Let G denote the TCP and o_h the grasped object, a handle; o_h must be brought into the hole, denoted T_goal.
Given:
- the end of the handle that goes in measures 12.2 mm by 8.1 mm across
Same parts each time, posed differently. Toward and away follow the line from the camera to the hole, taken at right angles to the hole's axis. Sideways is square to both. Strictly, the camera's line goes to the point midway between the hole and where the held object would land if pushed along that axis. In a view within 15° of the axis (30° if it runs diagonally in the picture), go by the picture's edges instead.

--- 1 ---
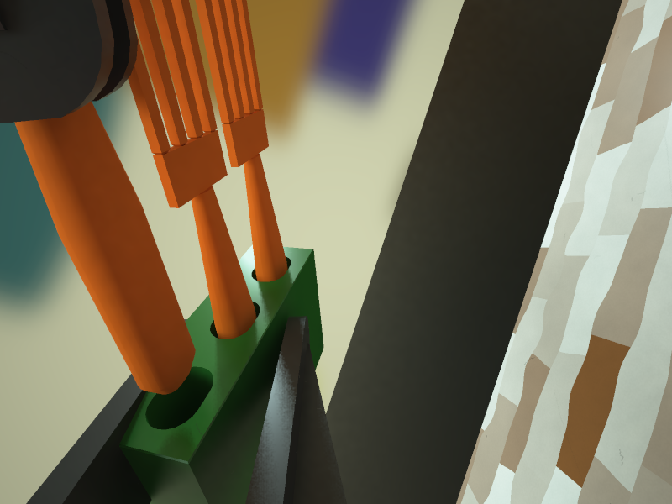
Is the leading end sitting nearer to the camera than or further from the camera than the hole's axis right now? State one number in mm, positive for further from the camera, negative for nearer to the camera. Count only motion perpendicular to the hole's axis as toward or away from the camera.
+0.1
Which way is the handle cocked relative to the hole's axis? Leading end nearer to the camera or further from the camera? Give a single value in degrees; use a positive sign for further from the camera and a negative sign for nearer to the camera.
0
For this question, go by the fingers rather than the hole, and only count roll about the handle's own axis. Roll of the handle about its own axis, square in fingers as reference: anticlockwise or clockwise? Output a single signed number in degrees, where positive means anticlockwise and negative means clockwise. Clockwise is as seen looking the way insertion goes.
-29
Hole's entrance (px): [180, 395]
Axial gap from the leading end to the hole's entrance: 5.0 mm

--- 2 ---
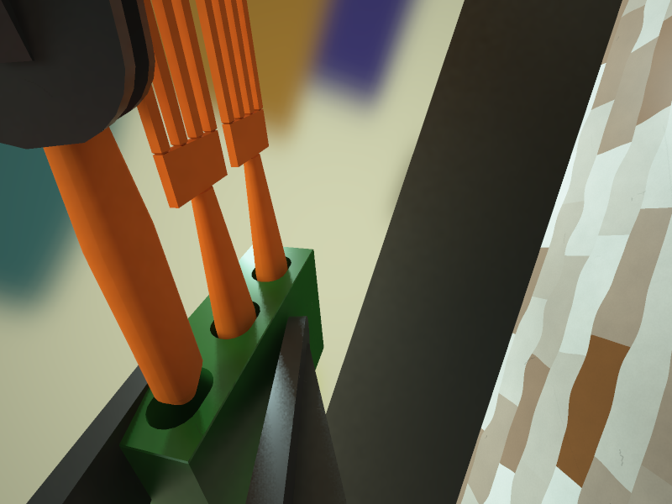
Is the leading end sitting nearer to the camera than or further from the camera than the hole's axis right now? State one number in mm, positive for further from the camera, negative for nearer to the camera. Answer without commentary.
-1.3
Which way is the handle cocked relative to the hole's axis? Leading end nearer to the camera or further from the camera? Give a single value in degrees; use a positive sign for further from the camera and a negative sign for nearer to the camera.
0
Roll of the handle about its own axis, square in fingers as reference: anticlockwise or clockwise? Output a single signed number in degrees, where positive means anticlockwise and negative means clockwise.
-8
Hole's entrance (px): [180, 395]
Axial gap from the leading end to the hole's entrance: 2.5 mm

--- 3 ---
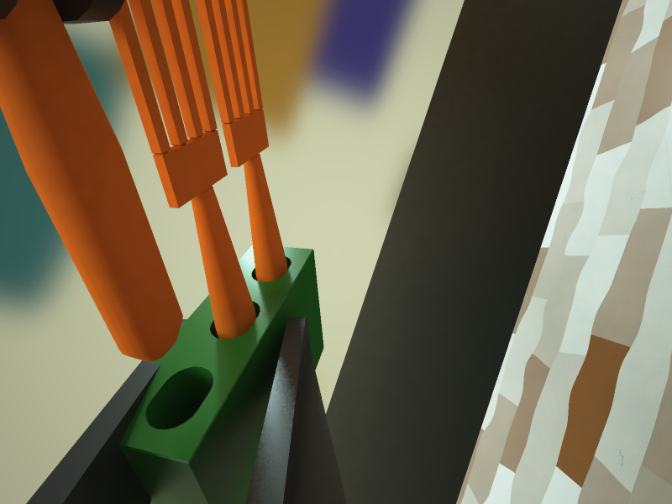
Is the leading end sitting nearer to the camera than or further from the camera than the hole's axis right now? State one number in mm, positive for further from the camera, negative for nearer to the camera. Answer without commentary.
0.0
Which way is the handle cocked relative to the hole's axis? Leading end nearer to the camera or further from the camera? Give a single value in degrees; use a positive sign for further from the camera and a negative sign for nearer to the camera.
0
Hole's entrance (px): [180, 395]
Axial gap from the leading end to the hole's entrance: 14.1 mm

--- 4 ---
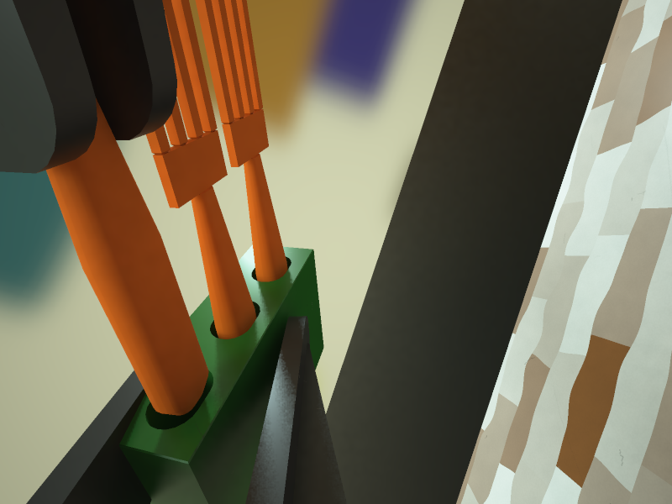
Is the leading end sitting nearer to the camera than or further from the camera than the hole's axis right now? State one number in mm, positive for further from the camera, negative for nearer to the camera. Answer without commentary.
-1.9
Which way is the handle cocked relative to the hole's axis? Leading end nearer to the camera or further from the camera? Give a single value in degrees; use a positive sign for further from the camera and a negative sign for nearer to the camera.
0
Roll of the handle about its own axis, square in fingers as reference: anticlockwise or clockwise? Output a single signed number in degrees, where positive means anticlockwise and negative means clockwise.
0
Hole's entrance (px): [180, 395]
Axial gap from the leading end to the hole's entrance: 0.2 mm

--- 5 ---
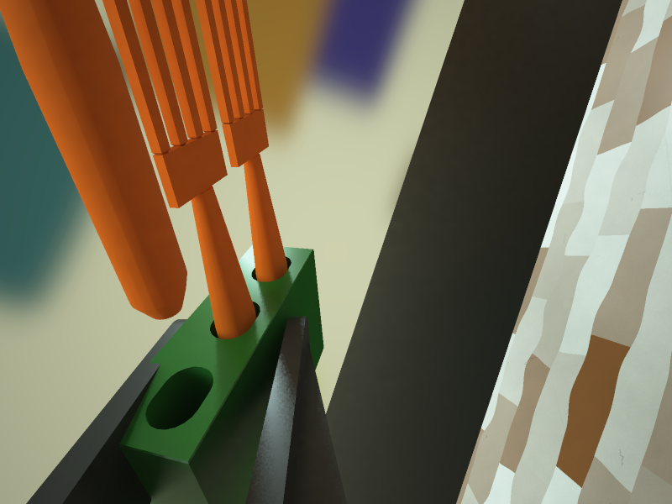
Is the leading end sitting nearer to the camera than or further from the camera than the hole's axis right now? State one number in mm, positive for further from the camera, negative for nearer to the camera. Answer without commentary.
-4.8
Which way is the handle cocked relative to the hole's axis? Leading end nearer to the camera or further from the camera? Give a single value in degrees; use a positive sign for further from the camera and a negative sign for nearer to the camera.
+1
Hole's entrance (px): [180, 395]
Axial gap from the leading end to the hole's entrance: 25.4 mm

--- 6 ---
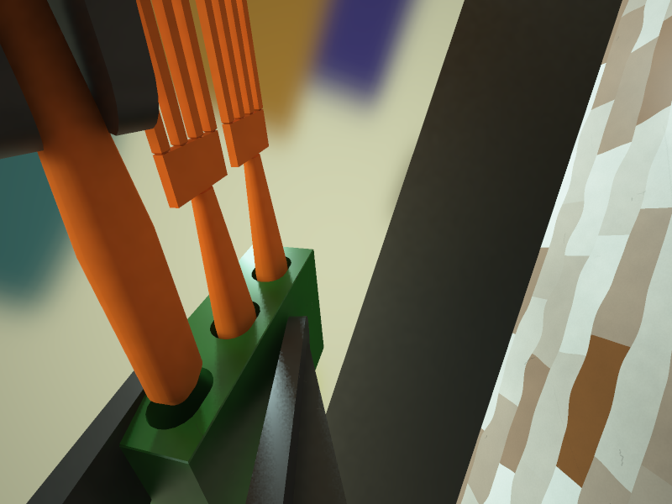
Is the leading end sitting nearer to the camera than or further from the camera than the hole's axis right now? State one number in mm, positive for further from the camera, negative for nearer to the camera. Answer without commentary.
+0.3
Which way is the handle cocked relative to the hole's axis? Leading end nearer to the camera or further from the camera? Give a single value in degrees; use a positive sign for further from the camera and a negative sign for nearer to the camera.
0
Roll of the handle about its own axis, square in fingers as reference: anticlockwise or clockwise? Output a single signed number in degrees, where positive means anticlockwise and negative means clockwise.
+31
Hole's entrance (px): [180, 395]
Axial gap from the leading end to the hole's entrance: 1.1 mm

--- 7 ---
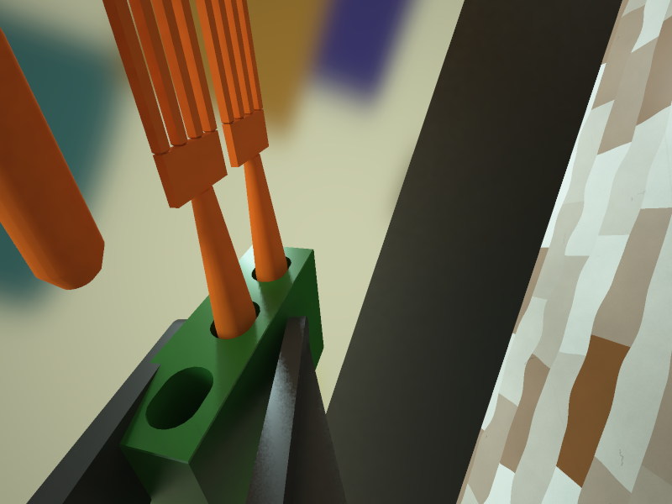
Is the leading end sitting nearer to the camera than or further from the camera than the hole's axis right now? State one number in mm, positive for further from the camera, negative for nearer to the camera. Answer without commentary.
+8.5
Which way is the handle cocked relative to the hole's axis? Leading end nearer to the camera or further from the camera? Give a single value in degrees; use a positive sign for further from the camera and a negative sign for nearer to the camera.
+1
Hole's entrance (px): [180, 395]
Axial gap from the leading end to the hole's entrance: 28.7 mm
